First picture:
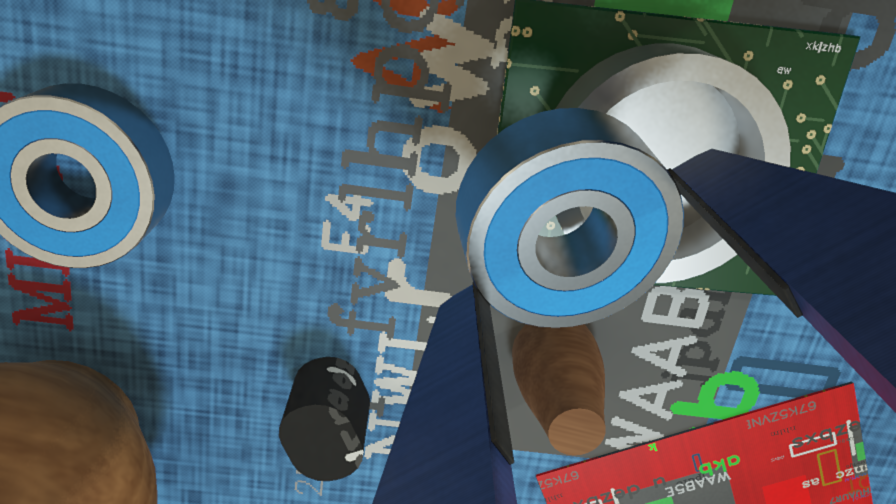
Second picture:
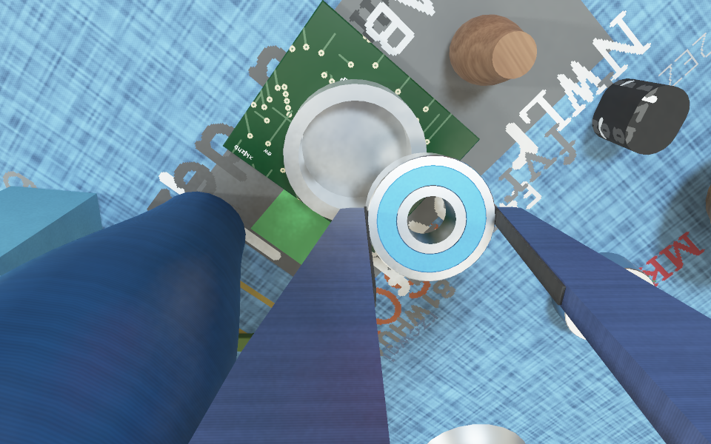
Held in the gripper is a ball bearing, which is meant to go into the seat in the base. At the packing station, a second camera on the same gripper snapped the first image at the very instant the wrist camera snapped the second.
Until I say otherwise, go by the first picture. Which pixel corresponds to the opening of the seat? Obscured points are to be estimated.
(669, 175)

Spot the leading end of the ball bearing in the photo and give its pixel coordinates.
(556, 204)

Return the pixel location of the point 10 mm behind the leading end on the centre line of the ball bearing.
(571, 233)

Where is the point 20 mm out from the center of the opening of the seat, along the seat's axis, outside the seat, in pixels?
(704, 210)

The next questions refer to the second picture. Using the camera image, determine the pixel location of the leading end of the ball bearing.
(423, 211)

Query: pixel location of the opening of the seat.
(355, 158)

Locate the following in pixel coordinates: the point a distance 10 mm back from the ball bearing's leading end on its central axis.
(429, 218)

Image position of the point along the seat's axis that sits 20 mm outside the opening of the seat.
(356, 177)

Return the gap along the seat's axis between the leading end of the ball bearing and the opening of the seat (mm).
15 mm

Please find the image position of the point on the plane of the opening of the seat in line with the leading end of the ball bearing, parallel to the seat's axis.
(416, 195)

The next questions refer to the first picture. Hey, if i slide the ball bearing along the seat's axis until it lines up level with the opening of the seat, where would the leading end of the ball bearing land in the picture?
(545, 178)

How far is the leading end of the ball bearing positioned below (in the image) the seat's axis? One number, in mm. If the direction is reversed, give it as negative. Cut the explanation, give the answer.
1

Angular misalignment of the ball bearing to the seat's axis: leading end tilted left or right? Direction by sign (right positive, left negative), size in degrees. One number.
-7

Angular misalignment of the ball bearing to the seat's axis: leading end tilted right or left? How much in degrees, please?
left, 7 deg

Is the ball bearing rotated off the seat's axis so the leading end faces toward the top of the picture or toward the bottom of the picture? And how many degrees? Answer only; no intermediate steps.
up, 10 deg

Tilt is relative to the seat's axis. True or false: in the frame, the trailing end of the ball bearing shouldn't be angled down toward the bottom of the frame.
True

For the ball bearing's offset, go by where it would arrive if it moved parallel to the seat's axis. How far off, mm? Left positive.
25 mm

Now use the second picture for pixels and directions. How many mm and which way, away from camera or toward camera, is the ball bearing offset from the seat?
19 mm away from the camera.
